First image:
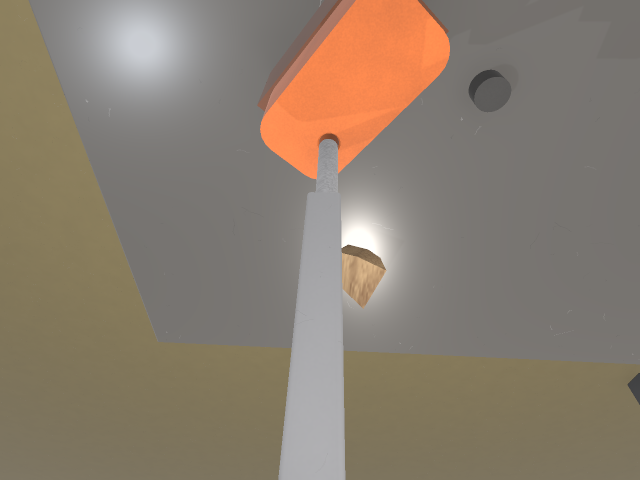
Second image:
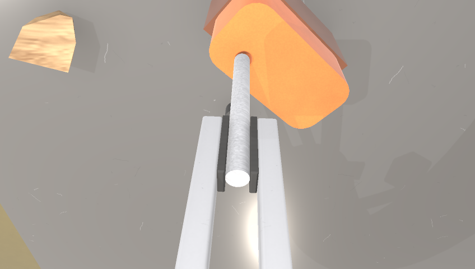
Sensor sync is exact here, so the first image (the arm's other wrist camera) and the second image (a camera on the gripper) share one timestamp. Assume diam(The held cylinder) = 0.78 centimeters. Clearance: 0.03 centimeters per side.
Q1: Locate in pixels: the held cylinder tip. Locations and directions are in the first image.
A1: [328, 147]

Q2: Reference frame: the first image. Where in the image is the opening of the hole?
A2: [328, 143]

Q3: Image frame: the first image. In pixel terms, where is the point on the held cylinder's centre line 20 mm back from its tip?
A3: [327, 172]

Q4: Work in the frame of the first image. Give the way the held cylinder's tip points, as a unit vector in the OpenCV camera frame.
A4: [0.03, -0.64, 0.77]

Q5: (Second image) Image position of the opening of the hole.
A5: [244, 59]

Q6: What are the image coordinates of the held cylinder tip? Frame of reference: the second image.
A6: [242, 60]

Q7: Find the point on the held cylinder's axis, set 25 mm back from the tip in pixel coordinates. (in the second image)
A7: [241, 87]

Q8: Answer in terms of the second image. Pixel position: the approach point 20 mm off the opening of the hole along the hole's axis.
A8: [243, 79]

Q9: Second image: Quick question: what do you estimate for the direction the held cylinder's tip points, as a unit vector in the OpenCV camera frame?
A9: [0.03, -0.64, 0.77]

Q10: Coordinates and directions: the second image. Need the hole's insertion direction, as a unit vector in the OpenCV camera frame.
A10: [0.03, -0.64, 0.77]

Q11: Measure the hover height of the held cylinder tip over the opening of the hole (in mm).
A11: 2 mm

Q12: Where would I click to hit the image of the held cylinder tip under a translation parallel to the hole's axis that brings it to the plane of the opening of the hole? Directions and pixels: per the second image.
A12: [242, 59]

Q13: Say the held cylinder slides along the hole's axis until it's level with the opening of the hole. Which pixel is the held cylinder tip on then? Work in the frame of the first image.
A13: [328, 145]

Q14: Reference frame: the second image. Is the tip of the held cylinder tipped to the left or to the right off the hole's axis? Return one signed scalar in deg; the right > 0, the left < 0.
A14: 0

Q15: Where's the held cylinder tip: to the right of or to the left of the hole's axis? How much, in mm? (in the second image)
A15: left, 1 mm

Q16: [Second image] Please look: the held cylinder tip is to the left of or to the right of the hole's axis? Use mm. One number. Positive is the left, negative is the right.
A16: 1

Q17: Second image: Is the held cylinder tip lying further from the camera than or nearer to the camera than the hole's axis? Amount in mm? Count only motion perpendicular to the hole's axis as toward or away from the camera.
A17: 0 mm
